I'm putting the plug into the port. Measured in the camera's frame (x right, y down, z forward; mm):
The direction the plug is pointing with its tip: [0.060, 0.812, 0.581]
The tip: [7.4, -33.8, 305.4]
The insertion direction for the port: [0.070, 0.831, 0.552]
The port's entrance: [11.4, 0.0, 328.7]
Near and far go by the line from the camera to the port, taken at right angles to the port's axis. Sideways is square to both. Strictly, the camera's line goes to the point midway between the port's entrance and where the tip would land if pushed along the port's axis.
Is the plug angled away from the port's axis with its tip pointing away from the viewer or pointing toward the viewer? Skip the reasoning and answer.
away

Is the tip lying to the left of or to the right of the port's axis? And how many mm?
1.1 mm left

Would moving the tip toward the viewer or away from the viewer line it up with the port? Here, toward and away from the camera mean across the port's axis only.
away
